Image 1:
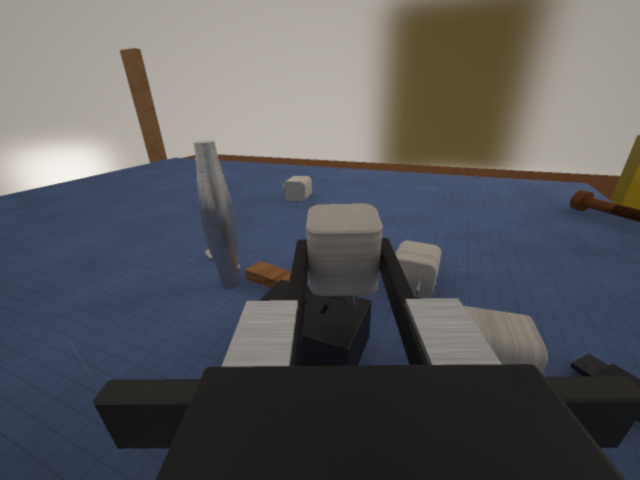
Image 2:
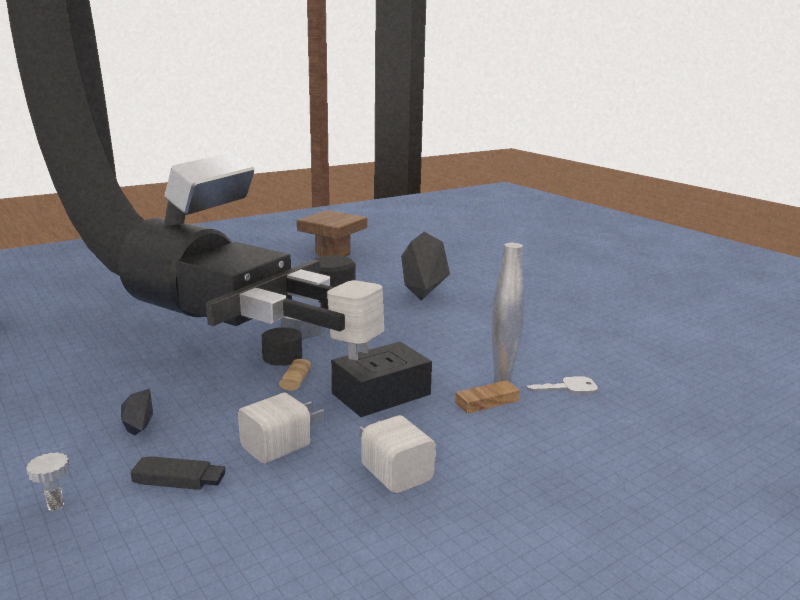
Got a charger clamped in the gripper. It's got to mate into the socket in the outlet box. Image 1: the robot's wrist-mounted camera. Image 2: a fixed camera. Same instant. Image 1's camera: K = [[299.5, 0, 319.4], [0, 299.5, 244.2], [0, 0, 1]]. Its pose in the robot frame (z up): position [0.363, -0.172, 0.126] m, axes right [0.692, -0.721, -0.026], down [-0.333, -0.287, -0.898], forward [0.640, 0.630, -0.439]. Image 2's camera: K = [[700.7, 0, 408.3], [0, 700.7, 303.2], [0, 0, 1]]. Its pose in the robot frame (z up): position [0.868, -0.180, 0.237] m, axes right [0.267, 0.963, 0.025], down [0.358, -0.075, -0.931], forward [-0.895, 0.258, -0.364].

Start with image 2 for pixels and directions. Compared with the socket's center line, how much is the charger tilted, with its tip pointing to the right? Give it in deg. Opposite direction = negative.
+3.1

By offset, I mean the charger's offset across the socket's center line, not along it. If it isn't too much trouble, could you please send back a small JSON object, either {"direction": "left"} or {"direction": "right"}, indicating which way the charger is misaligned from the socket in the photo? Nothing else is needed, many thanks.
{"direction": "left"}

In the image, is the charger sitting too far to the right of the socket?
No

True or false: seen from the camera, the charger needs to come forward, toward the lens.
False

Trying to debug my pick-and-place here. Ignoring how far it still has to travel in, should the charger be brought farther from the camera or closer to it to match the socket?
Farther

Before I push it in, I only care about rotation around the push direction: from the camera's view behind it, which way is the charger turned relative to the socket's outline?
Counterclockwise

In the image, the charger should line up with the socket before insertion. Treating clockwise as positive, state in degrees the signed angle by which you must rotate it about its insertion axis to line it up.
+23.3°
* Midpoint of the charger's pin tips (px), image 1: [342, 303]
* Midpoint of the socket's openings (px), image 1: [313, 306]
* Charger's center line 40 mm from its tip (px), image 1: [342, 231]
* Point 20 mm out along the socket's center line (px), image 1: [312, 274]
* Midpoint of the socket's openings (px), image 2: [381, 361]
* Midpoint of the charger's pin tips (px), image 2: [359, 356]
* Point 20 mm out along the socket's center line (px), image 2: [381, 335]
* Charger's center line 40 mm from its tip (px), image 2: [355, 299]
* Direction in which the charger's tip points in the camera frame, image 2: [0.03, 0.94, 0.33]
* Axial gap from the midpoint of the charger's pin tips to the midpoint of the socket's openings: 7.9 mm
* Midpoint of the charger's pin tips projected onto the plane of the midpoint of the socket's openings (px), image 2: [359, 366]
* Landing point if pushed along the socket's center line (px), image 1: [342, 316]

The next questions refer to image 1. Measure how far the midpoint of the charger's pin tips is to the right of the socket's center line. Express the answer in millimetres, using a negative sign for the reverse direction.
+14.6

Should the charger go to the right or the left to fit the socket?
It should go to the left.

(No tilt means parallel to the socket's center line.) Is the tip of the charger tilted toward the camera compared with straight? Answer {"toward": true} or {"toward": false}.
{"toward": false}

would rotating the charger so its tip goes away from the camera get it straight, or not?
no
